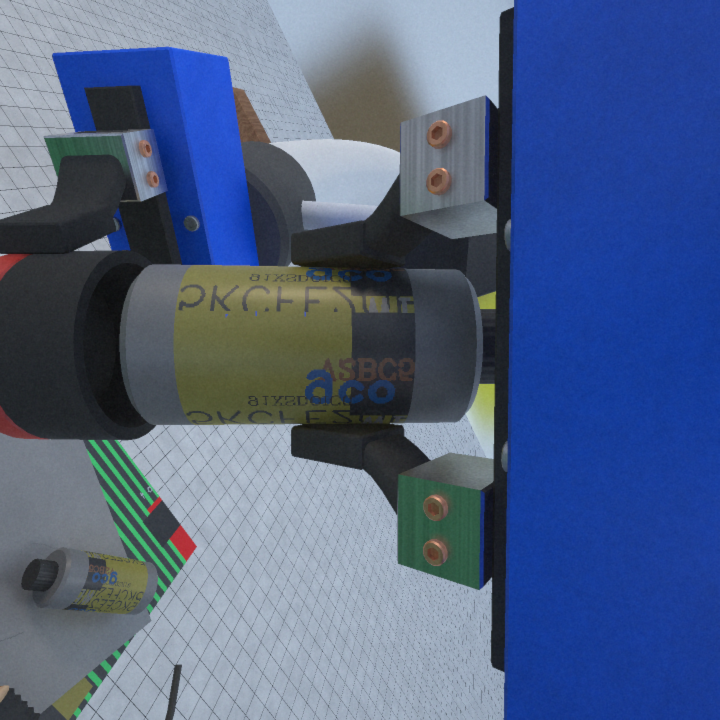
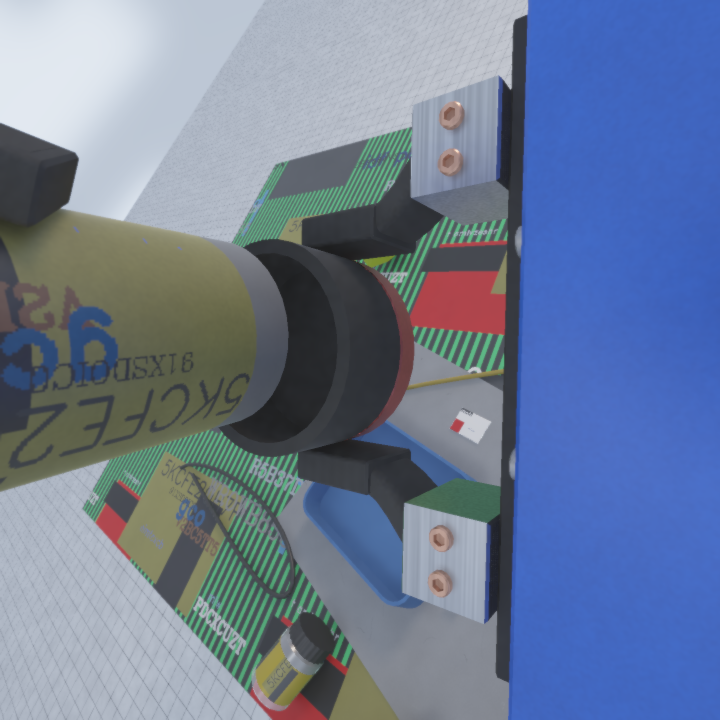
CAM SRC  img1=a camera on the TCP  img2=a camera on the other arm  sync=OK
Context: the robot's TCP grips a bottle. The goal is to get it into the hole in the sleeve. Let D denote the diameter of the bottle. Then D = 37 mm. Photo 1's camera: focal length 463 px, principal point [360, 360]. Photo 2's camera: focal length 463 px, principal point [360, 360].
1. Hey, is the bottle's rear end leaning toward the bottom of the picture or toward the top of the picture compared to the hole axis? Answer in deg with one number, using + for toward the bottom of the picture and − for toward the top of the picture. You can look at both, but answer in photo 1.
0
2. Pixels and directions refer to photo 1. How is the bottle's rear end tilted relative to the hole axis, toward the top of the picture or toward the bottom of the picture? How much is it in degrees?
0°
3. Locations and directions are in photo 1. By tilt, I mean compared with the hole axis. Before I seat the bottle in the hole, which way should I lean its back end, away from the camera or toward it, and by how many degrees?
Toward the camera, by 8 degrees.
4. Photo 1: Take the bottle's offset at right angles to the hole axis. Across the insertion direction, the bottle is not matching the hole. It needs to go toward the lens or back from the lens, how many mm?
Back from the lens, 6.0 mm.
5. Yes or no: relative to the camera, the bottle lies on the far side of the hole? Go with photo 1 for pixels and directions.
No
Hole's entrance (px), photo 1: [137, 345]
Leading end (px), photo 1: [150, 345]
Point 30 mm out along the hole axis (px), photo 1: [256, 345]
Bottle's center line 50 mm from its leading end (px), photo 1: [364, 346]
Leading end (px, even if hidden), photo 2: [220, 333]
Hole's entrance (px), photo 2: [261, 348]
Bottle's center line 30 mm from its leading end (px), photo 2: [76, 340]
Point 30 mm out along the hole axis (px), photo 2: [122, 345]
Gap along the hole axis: 6.6 mm
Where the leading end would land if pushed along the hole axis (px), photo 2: [245, 334]
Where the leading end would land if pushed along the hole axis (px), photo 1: [123, 345]
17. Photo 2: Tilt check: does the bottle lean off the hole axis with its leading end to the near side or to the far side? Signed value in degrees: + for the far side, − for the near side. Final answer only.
7
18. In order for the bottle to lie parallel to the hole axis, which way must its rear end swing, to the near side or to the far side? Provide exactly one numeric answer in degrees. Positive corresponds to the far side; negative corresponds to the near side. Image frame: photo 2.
7
